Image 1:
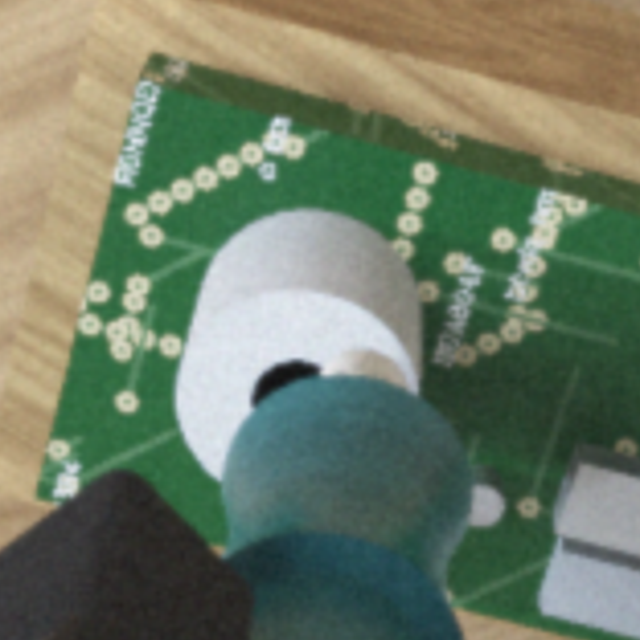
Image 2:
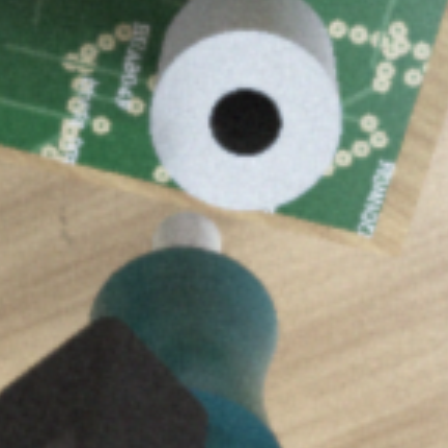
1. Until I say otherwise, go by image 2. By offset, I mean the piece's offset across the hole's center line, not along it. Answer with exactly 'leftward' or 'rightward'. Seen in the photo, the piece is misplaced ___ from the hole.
leftward
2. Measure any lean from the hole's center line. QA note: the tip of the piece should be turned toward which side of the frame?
Right
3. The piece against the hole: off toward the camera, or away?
away
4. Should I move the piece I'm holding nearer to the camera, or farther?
I should move it nearer.
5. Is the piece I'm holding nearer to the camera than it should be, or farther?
It's farther than it should be.
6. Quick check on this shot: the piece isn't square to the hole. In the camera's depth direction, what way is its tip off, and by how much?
Toward the camera, 2°
